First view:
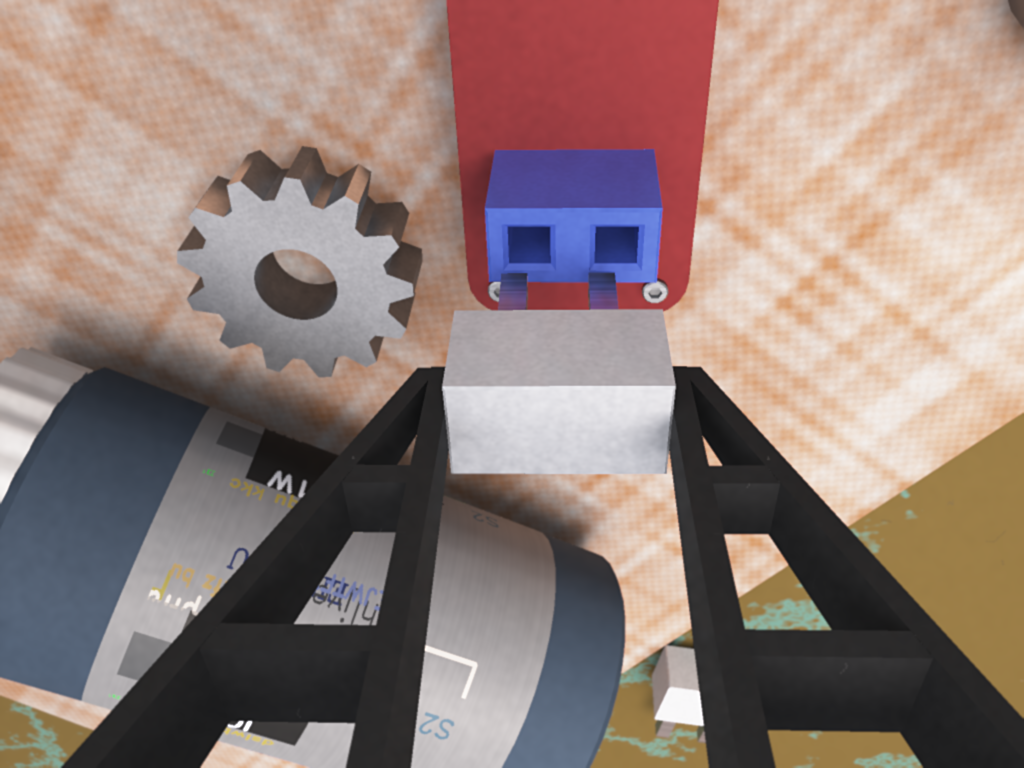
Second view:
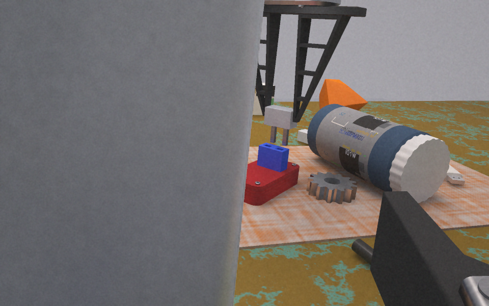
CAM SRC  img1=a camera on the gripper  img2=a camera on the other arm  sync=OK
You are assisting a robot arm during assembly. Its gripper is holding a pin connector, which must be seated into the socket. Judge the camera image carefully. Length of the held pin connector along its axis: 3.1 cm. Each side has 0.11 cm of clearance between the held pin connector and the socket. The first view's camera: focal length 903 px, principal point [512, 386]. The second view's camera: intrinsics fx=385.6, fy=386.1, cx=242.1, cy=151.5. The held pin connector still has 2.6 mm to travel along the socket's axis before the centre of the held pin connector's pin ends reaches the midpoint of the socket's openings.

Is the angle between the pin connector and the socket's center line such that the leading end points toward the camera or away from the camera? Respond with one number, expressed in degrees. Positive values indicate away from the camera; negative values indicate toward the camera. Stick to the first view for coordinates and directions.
1
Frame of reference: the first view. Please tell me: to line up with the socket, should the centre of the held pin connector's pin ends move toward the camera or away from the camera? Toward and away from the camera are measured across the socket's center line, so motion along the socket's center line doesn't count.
Toward
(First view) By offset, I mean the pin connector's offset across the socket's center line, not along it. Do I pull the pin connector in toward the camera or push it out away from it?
Pull it in toward the camera, 4 mm.
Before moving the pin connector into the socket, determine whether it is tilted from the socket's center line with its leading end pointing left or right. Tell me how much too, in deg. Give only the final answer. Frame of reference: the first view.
1° left
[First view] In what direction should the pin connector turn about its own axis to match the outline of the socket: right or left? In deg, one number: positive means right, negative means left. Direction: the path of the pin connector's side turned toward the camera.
0
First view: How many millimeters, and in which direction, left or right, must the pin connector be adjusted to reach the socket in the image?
2 mm, right
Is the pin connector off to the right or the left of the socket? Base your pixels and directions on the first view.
It's off to the left.
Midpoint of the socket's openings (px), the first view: [572, 247]
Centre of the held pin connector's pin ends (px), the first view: [557, 284]
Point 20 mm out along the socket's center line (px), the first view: [571, 333]
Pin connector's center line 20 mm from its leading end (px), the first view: [558, 371]
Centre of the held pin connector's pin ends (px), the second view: [278, 143]
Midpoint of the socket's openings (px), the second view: [274, 146]
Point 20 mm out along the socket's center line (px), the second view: [276, 124]
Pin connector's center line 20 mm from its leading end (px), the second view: [280, 121]
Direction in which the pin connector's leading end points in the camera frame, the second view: [-0.05, 0.95, 0.31]
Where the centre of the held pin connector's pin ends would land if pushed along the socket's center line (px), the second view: [278, 146]
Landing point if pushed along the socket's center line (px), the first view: [558, 273]
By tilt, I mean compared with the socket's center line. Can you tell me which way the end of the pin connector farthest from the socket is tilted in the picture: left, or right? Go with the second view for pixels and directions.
Left
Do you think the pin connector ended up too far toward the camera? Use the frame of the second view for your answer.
No
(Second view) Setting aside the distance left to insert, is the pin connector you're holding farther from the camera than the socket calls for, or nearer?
Farther
